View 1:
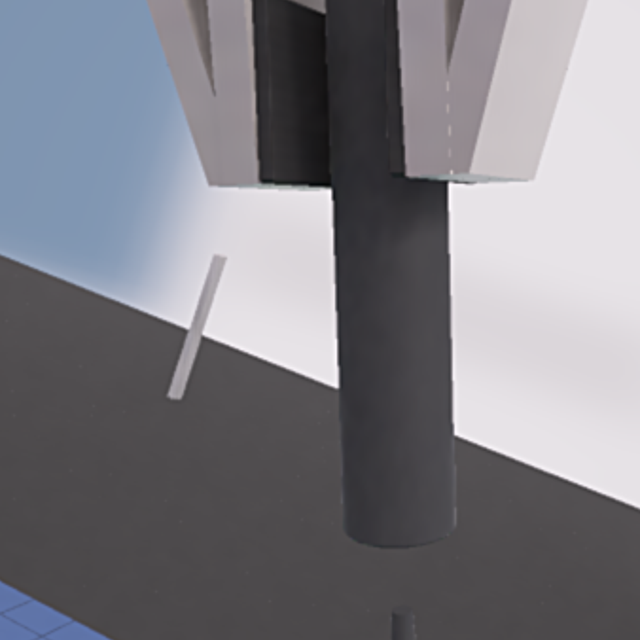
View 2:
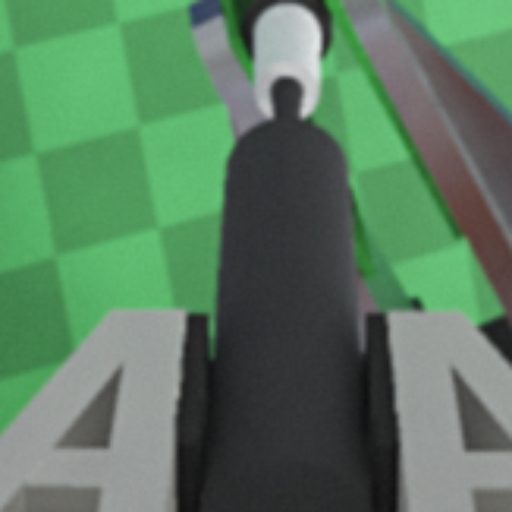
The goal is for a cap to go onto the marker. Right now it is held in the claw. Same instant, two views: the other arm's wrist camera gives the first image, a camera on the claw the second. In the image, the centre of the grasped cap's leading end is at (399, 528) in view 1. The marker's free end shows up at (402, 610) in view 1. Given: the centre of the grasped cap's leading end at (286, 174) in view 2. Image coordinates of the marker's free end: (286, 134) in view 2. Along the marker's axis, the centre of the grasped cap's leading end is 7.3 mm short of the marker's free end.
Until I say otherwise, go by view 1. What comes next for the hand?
It's lined up and straight, so guide it straight on.
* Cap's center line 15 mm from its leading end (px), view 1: (395, 355)
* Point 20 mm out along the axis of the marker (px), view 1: (395, 382)
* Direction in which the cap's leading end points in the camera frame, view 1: [0.02, 1.00, 0.09]
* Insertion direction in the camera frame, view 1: [0.02, 1.00, 0.09]
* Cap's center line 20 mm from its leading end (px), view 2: (286, 303)
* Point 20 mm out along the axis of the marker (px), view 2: (286, 252)
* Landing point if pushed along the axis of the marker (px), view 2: (286, 134)
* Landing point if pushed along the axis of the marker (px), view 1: (402, 610)
